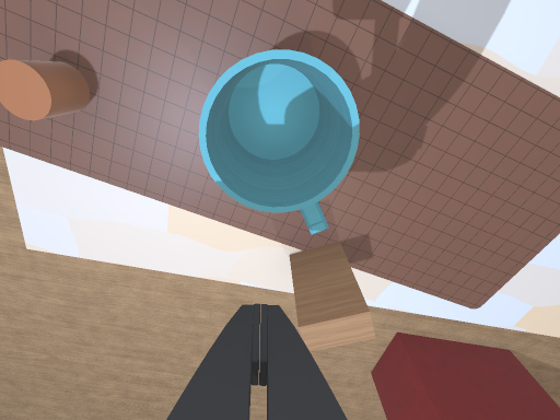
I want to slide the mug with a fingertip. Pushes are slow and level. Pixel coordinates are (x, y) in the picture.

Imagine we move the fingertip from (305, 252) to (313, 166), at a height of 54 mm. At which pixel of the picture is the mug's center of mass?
(279, 131)

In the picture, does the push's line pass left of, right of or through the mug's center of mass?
Right of it

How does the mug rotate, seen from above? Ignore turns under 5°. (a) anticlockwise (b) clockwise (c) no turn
a
